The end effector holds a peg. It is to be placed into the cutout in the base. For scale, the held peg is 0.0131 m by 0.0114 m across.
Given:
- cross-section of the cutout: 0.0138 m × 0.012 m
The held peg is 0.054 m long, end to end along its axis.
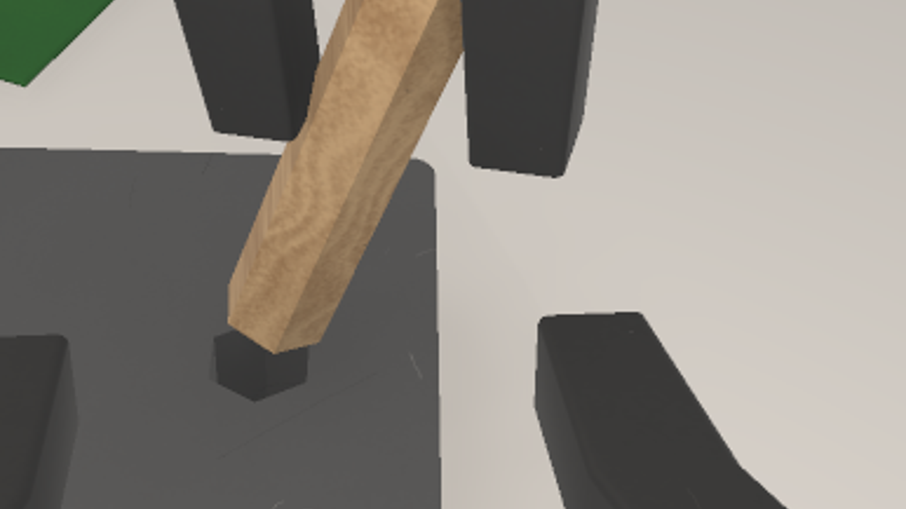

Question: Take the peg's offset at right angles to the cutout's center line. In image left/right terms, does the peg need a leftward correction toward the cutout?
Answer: Yes
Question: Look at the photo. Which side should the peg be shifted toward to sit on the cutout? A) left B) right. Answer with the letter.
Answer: A
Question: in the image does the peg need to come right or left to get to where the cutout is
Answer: left
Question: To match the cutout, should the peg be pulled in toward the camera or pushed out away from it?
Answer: Pulled in
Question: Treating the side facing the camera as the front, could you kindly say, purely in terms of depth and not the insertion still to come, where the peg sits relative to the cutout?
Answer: Behind it
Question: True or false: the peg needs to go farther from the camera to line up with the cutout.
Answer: False
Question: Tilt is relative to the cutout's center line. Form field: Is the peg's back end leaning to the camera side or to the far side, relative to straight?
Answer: The back end leans 2° to the camera side.
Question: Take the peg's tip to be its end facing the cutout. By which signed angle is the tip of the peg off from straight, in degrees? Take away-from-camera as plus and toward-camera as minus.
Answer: +2°
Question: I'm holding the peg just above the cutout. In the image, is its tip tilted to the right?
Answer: No
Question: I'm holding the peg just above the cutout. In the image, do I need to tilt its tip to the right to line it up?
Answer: Yes
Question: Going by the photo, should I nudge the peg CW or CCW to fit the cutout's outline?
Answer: Nudge it 4° CW.
